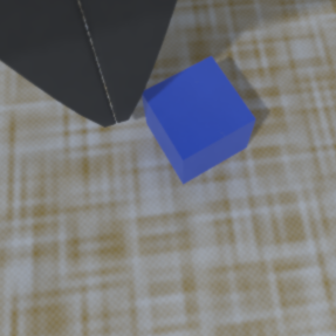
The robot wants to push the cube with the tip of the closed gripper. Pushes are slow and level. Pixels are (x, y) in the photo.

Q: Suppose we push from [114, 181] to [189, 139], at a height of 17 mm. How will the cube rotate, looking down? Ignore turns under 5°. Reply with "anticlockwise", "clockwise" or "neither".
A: anticlockwise
